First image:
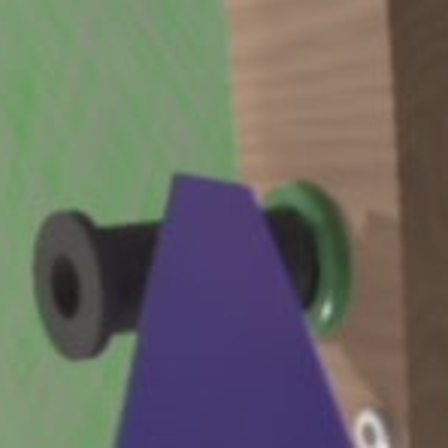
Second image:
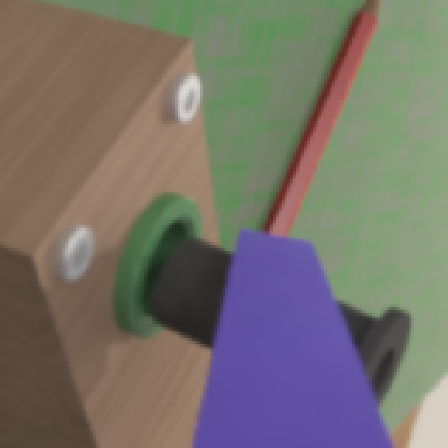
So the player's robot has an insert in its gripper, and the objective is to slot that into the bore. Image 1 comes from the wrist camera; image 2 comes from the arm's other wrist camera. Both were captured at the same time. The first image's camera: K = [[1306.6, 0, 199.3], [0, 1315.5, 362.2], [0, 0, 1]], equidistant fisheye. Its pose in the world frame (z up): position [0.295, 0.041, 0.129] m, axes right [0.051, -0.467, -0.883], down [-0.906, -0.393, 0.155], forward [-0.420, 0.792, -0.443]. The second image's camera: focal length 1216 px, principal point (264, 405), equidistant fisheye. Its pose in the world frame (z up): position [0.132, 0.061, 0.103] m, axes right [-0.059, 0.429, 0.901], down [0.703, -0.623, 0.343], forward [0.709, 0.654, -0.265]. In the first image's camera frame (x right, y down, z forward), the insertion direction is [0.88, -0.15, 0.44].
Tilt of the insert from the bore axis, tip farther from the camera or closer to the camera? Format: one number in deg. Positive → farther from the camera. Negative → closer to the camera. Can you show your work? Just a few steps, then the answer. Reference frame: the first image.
If it were straight, the insert would be seen about 59° from end-on
It's seen about 54° from end-on
Its tail end leans 59 - 54 = 5° closer to the camera, so its tip points farther from the camera
Answer: 5
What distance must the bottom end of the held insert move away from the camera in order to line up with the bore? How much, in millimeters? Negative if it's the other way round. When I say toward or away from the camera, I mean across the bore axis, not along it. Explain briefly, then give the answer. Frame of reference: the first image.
The first image: tip at (280, 258), bore at (288, 260)
The second image: tip at (177, 281), bore at (169, 269)
Let g be the gap along the axis, d the offset away from the first image's camera, and s the offset downward in the first image
s ≈ -0.5 mm
In the first image it looks 0.9 mm out along the axis: 0.86 g + 0.51 d = 0.9
In the second image it looks 1.1 mm across the axis (down is positive): -0.91 d - 0.41 s = 1.1
Solving: g = 1.6 mm, d = -1.0 mm
Answer: 1.0
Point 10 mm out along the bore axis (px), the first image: (220, 270)
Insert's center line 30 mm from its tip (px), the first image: (72, 285)
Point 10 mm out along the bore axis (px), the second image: (234, 292)
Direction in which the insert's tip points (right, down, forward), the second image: [-0.86, -0.42, 0.29]
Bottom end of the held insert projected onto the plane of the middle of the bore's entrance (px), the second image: (166, 277)
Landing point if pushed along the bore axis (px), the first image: (291, 256)
